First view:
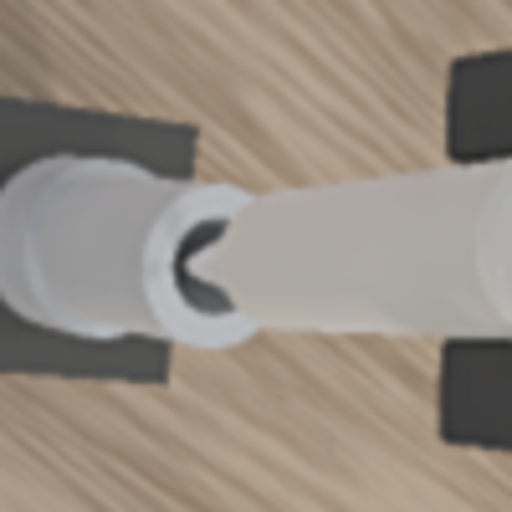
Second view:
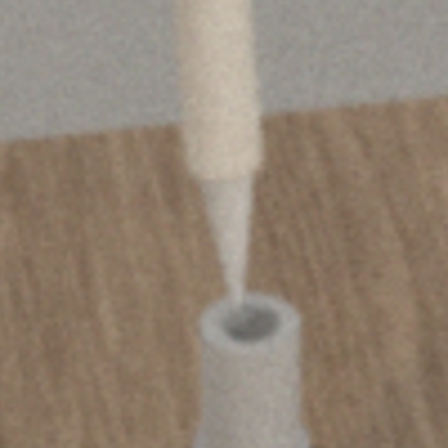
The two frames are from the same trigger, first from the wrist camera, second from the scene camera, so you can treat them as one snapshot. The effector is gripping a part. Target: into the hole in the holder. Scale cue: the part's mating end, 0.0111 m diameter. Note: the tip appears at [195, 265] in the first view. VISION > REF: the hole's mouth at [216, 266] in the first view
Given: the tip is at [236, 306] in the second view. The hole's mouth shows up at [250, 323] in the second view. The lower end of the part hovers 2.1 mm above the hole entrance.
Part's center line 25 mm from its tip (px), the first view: [264, 261]
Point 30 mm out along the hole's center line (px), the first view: [345, 287]
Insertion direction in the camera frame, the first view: [-0.52, -0.09, 0.85]
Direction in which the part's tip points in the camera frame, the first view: [-0.36, 0.00, 0.93]
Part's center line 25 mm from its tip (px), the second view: [227, 193]
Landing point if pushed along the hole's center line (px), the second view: [237, 314]
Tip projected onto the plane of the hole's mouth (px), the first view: [187, 264]
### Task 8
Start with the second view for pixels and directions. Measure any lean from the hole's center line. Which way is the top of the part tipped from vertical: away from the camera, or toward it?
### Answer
away
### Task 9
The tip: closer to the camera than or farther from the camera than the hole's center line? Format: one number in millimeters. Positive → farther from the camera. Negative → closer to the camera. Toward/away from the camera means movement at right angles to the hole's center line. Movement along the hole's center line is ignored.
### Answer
3
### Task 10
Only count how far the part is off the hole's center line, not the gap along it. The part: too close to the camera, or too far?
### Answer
Too far
